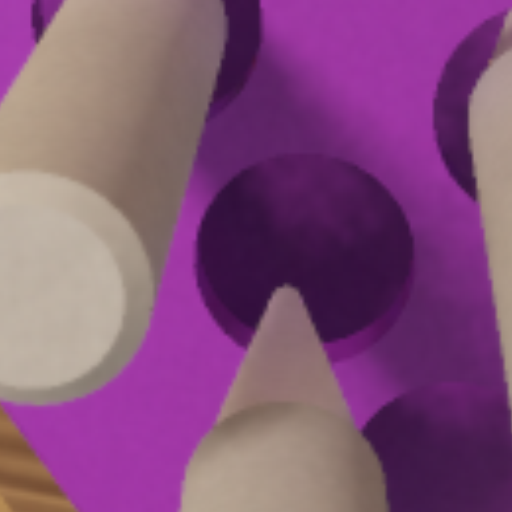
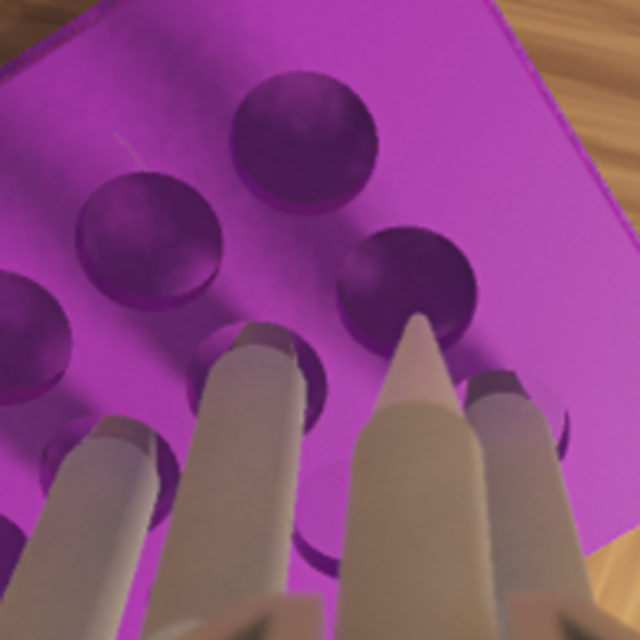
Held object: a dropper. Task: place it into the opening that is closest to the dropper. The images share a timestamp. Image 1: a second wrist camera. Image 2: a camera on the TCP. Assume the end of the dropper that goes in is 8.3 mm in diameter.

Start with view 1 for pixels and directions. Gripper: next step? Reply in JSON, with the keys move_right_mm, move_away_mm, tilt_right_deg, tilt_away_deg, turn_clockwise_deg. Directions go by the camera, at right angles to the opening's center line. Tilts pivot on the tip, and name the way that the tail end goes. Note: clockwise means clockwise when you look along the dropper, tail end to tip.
{"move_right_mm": 0.8, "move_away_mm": 0.0, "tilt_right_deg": -2, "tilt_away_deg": 0, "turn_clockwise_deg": 0}
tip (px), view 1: (286, 300)
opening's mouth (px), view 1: (305, 261)
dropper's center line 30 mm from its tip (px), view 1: (284, 487)
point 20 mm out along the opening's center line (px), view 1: (295, 365)
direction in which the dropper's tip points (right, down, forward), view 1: [-0.06, -0.36, 0.93]
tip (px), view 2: (418, 323)
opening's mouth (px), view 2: (406, 294)
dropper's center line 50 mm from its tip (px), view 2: (415, 581)
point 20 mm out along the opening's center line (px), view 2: (411, 367)
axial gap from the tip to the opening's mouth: 0.8 cm
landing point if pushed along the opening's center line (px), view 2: (416, 295)
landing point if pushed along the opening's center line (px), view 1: (290, 260)
